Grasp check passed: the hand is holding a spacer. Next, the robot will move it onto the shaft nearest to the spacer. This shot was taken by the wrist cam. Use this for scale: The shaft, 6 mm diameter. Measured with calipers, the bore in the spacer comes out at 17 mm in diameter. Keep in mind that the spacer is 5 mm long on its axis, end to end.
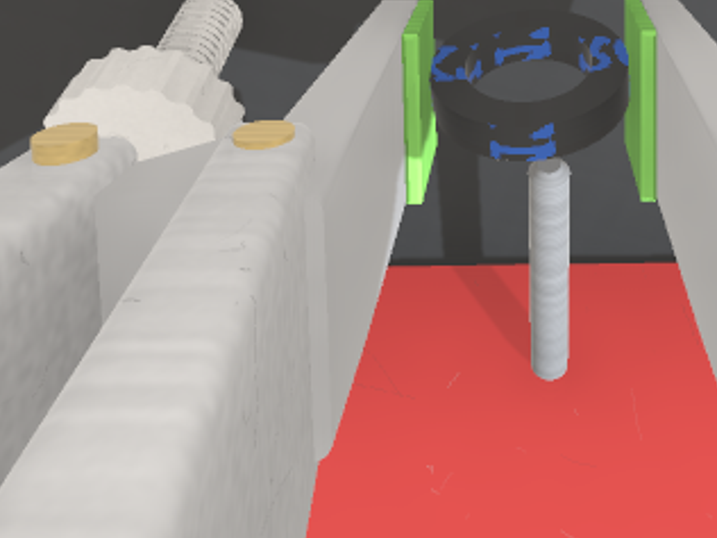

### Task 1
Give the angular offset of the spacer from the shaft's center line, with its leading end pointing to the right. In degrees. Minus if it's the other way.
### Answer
4

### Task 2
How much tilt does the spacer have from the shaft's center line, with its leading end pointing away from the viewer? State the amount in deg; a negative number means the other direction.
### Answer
-3

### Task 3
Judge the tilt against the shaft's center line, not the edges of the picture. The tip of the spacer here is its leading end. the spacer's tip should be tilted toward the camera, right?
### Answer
no

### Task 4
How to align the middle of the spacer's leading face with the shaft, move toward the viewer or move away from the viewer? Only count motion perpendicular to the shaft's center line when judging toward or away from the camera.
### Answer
away

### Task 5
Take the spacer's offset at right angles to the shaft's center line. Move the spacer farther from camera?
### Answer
Yes
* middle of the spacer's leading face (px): (531, 95)
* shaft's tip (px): (549, 164)
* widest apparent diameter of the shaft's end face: 23 px
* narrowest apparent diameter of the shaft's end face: 17 px
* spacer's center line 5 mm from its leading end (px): (528, 64)
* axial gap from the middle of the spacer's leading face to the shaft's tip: 13.6 mm
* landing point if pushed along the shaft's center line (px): (532, 171)
